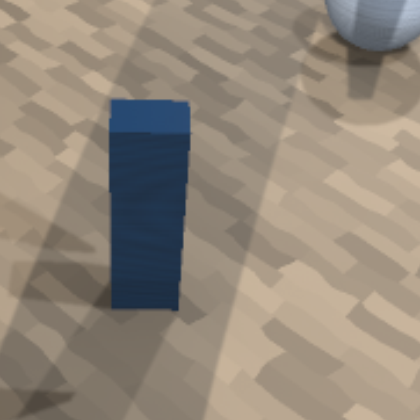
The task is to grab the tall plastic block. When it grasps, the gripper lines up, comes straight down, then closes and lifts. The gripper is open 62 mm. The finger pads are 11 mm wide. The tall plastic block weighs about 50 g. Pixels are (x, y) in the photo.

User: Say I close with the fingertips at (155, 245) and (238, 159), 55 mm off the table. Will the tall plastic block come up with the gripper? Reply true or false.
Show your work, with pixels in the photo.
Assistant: Way in: clear.
The fingers overlap it by 43 mm from their tips.
They only catch its edge, so the first finger pushes it aside.
Answer: false
